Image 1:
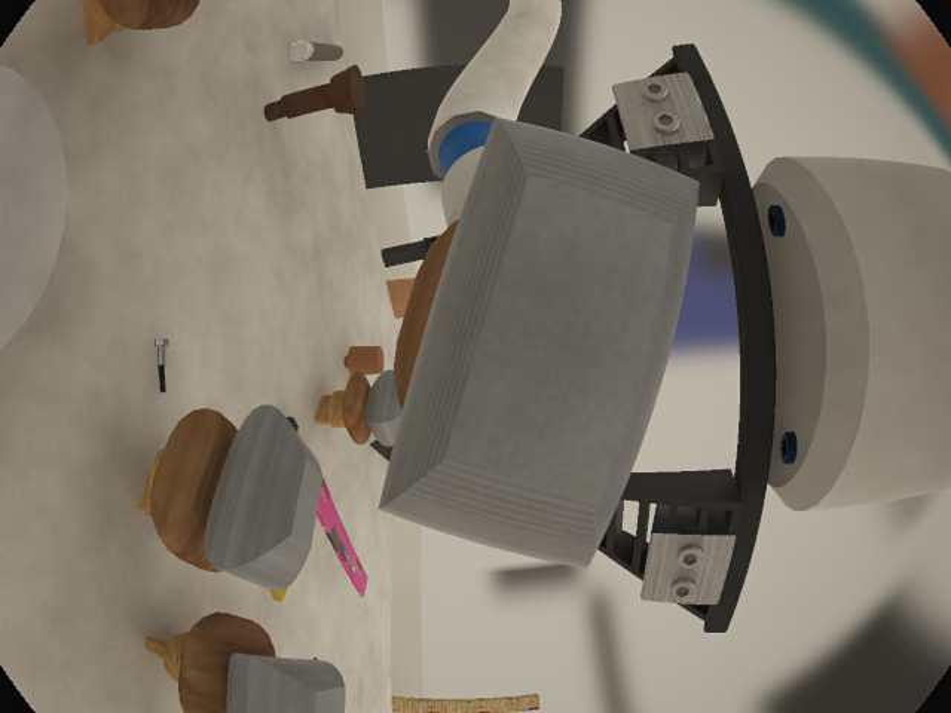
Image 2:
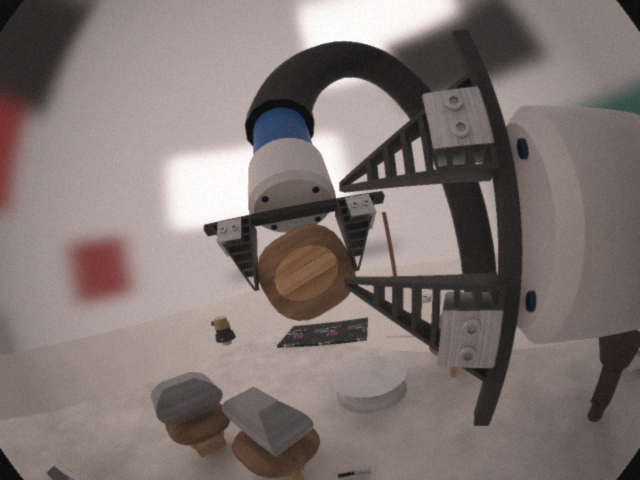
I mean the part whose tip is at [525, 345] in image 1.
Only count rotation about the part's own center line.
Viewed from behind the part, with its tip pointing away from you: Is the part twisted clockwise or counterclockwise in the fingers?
Clockwise
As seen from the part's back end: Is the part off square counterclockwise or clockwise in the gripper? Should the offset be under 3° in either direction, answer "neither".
Clockwise
